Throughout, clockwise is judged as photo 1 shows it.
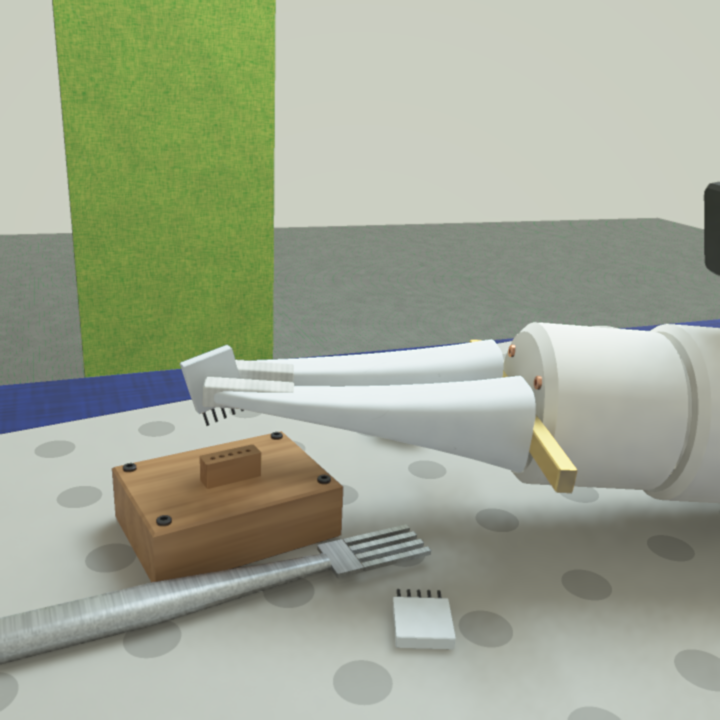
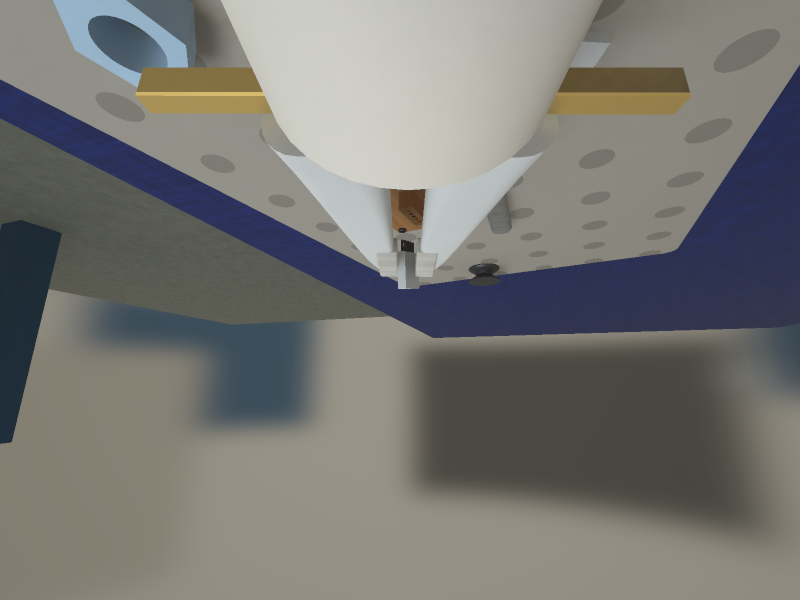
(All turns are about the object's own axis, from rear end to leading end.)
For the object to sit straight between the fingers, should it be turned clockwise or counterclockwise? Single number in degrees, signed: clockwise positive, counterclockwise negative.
+24
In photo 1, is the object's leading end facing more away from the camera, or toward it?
away
